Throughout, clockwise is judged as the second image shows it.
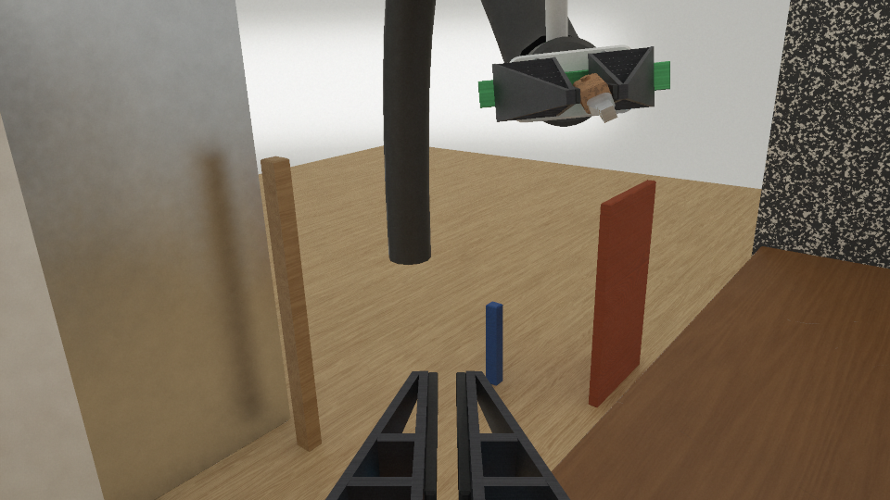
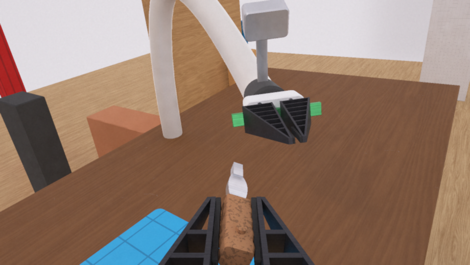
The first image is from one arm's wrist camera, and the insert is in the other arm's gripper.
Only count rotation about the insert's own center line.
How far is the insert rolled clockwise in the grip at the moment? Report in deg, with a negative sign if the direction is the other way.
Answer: +19
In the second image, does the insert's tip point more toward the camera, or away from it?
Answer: Away
